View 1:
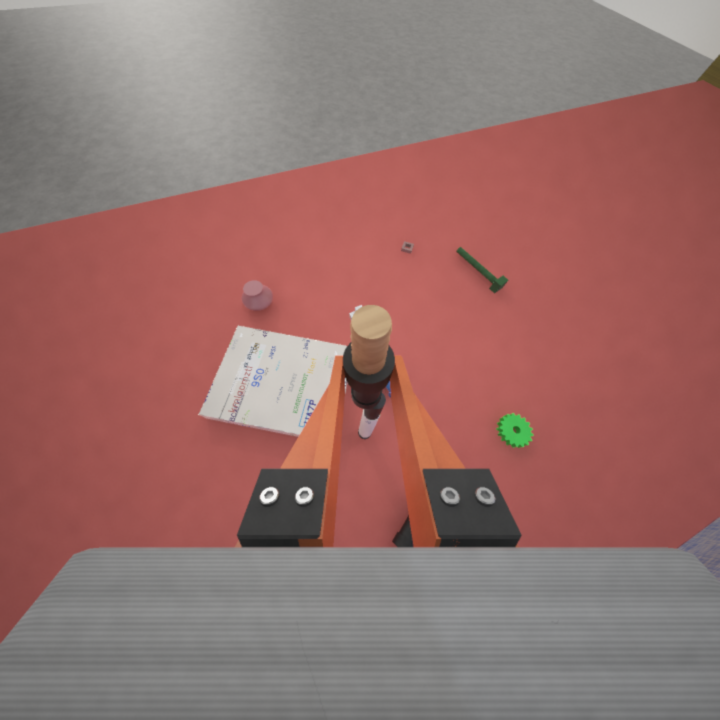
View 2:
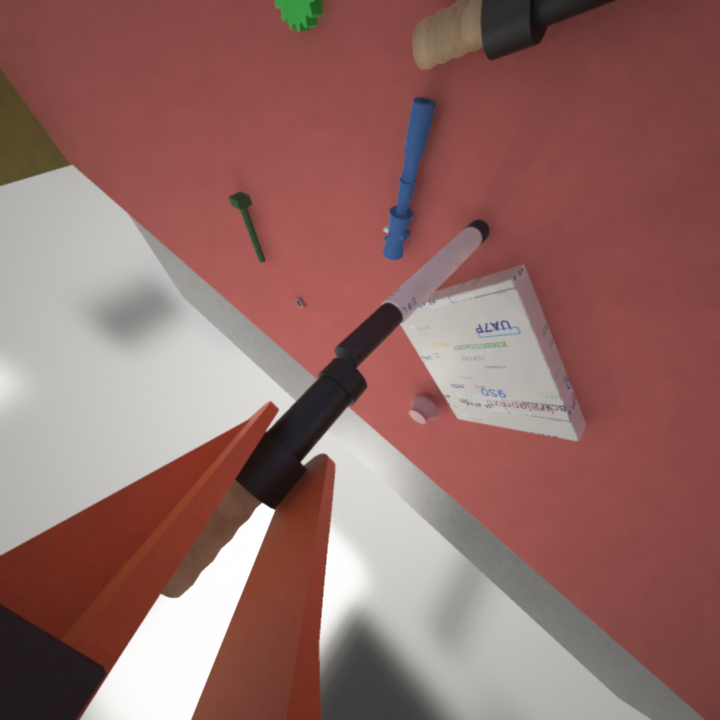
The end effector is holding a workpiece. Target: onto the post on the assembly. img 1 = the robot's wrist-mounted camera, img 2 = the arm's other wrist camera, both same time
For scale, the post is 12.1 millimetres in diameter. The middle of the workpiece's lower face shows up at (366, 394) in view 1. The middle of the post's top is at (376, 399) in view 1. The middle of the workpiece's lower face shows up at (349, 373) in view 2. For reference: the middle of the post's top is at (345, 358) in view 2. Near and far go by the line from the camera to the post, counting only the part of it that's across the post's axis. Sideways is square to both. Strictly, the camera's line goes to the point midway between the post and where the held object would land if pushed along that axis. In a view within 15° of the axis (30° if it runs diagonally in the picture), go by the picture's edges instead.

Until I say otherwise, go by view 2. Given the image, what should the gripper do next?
Swing the workpiece's rear end 3 degrees up in the image, pivoting on its leading end. Move the workpiece 6 mm up in the image and 4 mm toward the camera. Then guide it straight on.
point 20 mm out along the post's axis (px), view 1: (379, 389)
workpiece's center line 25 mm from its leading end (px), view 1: (367, 380)
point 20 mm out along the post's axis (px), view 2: (310, 392)
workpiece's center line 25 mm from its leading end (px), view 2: (308, 419)
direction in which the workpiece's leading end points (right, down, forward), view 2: [0.61, -0.67, 0.43]
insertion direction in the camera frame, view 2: [0.64, -0.64, 0.43]
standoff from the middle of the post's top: 2 mm
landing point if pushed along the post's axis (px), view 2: (352, 370)
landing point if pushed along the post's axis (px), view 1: (366, 395)
